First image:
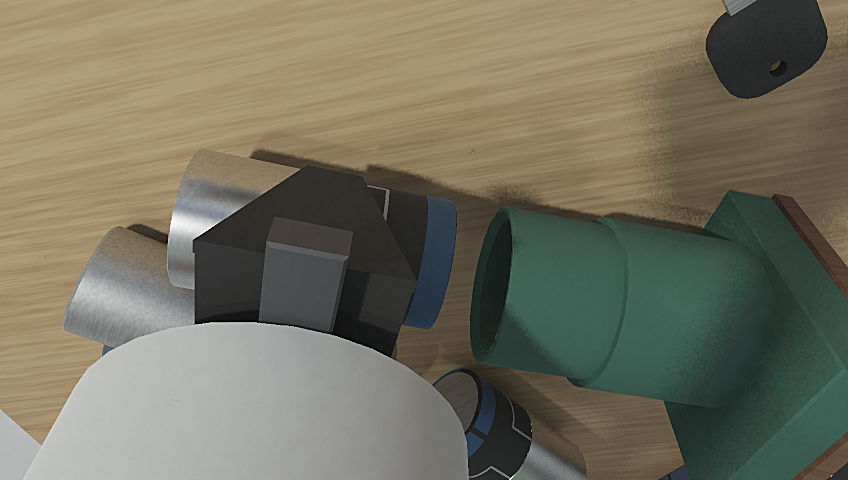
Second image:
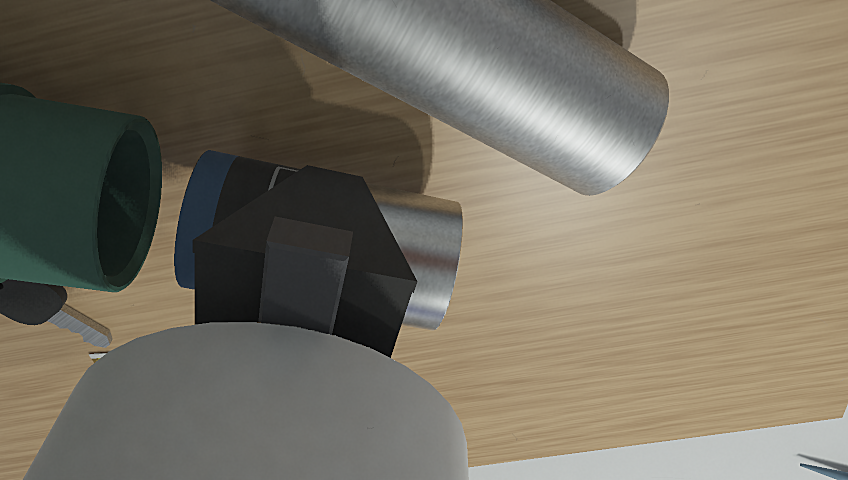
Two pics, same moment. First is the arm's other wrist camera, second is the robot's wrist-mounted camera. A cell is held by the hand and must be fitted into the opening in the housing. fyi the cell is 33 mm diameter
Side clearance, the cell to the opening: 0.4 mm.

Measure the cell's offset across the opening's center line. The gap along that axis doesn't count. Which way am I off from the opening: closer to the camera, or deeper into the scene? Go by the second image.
Deeper into the scene.

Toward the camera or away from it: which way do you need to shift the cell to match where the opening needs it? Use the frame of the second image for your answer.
Toward

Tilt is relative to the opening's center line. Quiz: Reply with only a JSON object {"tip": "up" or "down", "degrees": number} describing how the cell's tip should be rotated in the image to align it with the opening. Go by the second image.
{"tip": "down", "degrees": 2.5}

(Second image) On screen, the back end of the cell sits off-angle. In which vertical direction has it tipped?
Down

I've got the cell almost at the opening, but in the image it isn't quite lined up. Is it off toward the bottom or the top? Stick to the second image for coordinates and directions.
bottom

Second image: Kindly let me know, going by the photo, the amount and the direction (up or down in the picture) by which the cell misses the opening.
Down, 1.0 mm
